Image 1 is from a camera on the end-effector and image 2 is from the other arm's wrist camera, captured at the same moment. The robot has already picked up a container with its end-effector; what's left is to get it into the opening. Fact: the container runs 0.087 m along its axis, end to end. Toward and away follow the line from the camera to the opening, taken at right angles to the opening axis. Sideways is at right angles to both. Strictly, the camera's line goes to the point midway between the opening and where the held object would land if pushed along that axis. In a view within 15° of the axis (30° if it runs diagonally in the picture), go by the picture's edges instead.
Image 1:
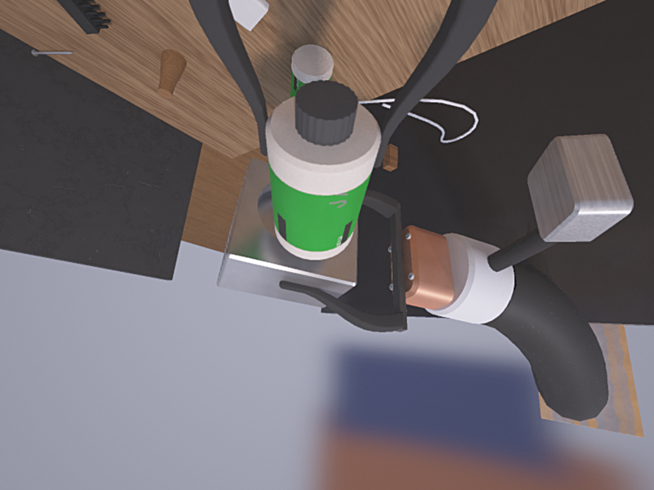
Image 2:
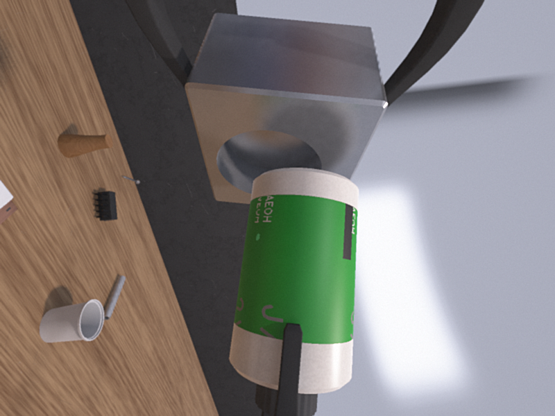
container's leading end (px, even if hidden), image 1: (314, 226)
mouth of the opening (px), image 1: (297, 210)
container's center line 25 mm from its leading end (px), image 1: (316, 201)
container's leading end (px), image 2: (304, 185)
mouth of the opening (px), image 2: (268, 169)
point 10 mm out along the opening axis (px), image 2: (266, 185)
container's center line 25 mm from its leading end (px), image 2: (299, 240)
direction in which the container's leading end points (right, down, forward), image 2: [0.11, -0.97, 0.23]
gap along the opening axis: 13 mm
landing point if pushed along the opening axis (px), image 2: (305, 162)
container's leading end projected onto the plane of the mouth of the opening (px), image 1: (306, 236)
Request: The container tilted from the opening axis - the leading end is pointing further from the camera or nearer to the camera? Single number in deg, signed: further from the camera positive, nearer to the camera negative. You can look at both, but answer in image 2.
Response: -17
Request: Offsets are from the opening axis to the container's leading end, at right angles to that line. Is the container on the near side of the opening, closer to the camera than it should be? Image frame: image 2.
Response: Yes
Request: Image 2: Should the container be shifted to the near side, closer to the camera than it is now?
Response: No
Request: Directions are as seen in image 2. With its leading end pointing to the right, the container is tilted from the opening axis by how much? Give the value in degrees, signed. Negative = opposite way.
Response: 1
